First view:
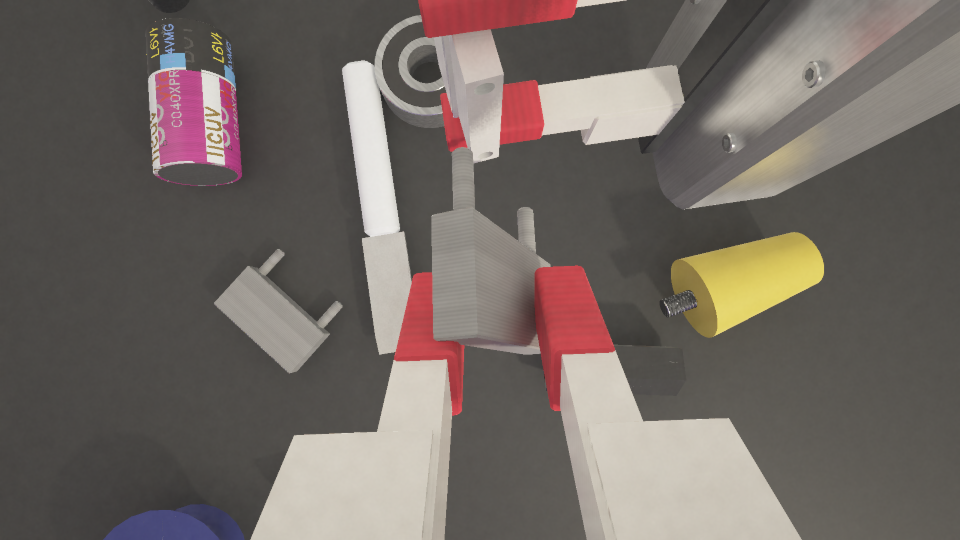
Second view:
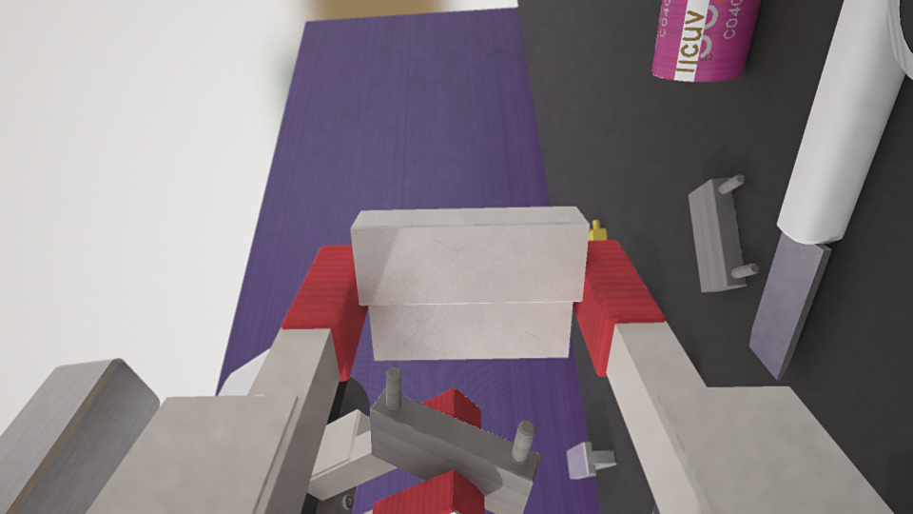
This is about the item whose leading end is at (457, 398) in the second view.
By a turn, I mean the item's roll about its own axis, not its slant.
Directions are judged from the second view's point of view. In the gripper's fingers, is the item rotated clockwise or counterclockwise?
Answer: Clockwise
